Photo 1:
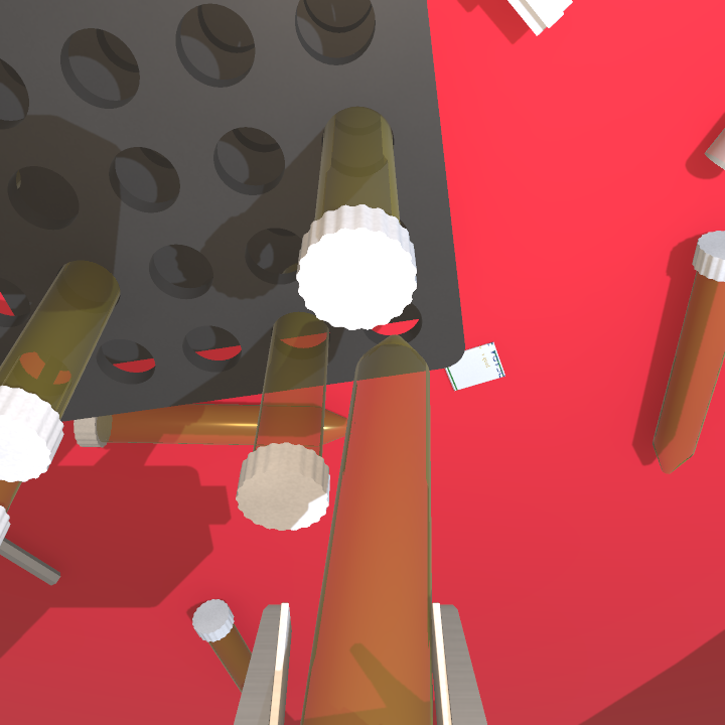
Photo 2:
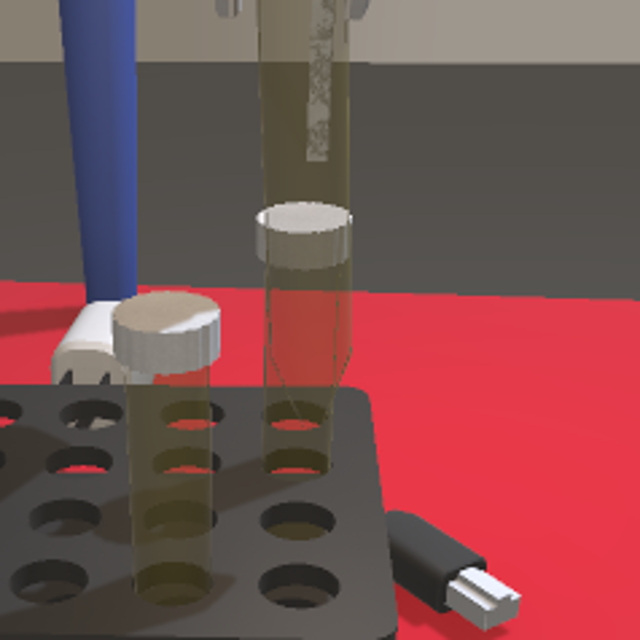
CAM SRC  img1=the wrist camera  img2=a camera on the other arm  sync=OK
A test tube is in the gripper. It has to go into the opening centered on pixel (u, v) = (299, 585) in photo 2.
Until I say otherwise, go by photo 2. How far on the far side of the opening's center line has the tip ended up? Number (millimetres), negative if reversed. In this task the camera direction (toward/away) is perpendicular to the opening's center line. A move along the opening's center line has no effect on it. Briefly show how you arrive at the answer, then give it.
Photo 2: tip at [312, 424], opening at [299, 585]
Photo 1: tip at [394, 342], opening at [392, 322]
Let g be the gap along the axis, d the offset away from photo 2's camera, and s the offset to the right in photo 2
s ≈ 1.4 mm
In photo 2 it looks 32.8 mm out along the axis: 0.83 g + 0.55 d = 32.8
In photo 1 it looks 4.5 mm out along the axis: 0.58 g - 0.81 d - 0.06 s = 4.5
Solving: g = 29.3 mm, d = 15.4 mm
So: +15.4

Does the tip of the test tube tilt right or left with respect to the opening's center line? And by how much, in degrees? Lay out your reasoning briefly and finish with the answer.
Tip at [312, 424]
50 mm back along its center line: [306, 170]
If it were straight, that would be at [322, 178]
The difference has a component of 16.5 px left
At about 5.46 px/mm, that's 16.5 / 5.46 = 3.0 mm
Its rear end leans asin(3.0 / 50) = 3° that way, so its tip points right
So: Right, 3 degrees

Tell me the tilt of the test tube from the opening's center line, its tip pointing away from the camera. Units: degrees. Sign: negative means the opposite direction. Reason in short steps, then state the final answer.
If it were straight, the test tube would be seen about 63° from end-on
It's seen about 71° from end-on
Its rear end leans 71 - 63 = 8° away from the camera, so its tip points toward the camera
So: -8
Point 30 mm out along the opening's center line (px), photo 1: [396, 394]
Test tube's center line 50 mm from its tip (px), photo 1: [384, 489]
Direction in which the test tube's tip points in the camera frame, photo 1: [0.08, -0.54, 0.84]
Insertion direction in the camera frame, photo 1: [0.00, -0.63, 0.77]
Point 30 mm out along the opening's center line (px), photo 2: [303, 456]
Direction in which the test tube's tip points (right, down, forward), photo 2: [0.08, 0.90, 0.44]
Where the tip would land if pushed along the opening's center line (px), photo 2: [307, 546]
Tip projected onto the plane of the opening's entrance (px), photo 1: [390, 275]

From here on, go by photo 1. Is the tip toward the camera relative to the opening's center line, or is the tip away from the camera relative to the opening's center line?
Toward

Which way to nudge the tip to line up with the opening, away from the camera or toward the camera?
Away
